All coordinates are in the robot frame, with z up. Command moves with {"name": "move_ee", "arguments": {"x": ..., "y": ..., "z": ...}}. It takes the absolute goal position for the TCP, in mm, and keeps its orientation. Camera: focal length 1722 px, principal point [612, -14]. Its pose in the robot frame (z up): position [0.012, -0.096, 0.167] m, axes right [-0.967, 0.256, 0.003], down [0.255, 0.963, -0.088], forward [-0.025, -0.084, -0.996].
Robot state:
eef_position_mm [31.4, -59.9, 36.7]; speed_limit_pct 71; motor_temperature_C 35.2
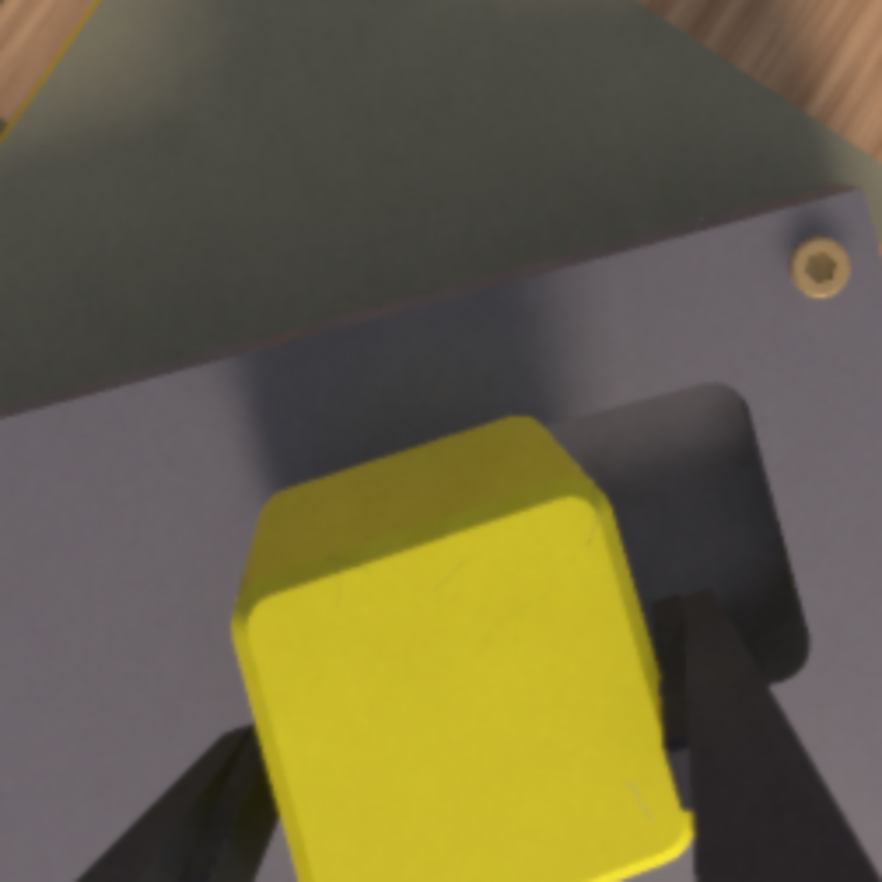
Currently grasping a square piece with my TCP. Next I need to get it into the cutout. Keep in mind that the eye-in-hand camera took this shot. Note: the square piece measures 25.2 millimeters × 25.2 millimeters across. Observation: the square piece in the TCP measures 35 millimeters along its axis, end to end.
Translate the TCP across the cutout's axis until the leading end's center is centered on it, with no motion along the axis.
{"name": "move_ee", "arguments": {"x": 15.0, "y": -57.9, "z": 36.7}}
